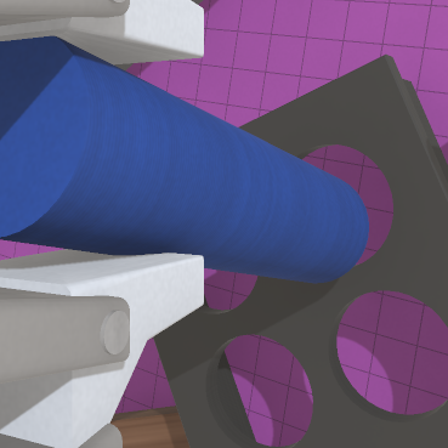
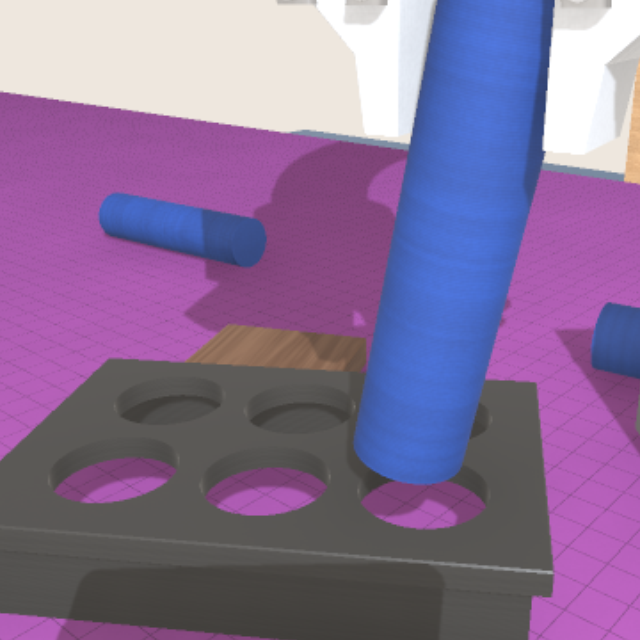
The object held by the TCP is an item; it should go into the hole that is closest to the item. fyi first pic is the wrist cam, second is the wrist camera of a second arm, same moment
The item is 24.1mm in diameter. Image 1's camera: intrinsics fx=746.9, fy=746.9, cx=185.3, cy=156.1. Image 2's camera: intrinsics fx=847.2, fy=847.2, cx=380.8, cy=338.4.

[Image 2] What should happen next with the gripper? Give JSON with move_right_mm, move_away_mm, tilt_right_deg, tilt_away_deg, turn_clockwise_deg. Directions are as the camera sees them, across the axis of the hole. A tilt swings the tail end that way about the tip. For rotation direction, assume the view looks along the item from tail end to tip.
{"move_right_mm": 3.5, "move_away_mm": -2.2, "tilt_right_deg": -10, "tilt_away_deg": 5, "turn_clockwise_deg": 0}
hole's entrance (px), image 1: (330,206)
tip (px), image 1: (315,227)
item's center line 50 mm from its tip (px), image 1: (204,193)
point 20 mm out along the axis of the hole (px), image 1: (297,212)
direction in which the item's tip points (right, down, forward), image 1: [0.51, 0.19, 0.84]
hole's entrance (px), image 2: (423,490)
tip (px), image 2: (408,449)
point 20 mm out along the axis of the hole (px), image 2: (425,408)
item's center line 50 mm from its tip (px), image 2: (457,234)
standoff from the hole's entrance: 8.8 mm
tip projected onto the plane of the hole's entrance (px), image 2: (407,484)
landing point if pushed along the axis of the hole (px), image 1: (329,224)
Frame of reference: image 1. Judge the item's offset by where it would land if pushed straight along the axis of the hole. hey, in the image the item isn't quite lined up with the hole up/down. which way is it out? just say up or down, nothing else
down
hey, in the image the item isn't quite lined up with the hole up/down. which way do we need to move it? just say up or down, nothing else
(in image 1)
up
